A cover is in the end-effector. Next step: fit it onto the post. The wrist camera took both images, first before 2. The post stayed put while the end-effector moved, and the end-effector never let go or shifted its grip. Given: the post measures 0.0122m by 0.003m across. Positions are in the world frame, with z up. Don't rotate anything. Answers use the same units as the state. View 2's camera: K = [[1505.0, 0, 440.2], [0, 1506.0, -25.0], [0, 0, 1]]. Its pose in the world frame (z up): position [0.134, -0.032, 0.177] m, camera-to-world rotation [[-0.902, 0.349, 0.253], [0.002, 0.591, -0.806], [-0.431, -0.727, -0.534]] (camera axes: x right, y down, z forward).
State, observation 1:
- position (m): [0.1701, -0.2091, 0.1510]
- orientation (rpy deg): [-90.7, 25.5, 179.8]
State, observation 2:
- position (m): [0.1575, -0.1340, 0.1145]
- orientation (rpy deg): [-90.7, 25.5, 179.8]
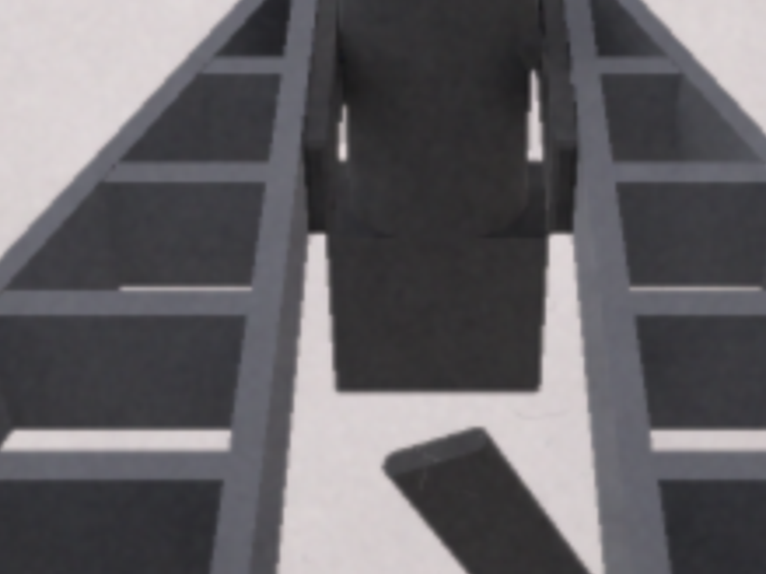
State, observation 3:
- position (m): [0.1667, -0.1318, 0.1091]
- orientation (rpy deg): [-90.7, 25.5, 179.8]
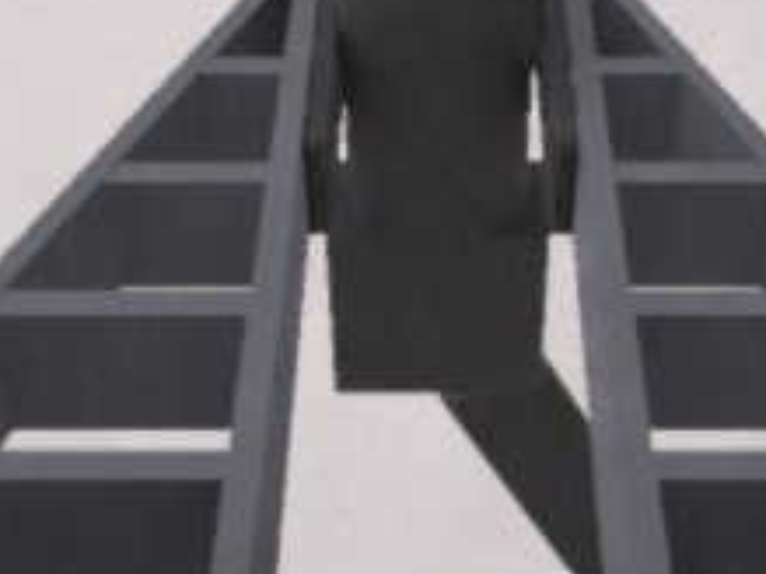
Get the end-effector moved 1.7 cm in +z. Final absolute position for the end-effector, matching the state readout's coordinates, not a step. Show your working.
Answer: Now at [0.1667, -0.1318, 0.1091]
Move by [0.0000, 0.0000, 0.0170]
x: 0.1667 + 0.0000 = 0.1667
y: -0.1318 + 0.0000 = -0.1318
z: 0.1091 + 0.0170 = 0.1261
So: [0.1667, -0.1318, 0.1261]
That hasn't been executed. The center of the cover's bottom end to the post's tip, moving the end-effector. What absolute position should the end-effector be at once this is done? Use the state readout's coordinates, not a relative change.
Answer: [0.1670, -0.1390, 0.0955]
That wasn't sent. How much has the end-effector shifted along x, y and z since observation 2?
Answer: [0.0092, 0.0022, -0.0054]
